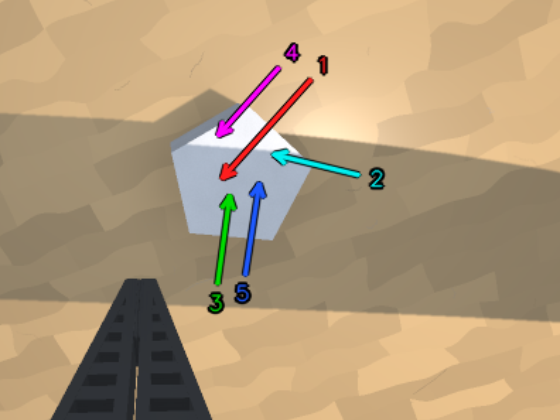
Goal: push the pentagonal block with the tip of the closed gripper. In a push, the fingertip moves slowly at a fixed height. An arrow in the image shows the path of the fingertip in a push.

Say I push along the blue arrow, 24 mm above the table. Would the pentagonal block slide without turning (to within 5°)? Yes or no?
No
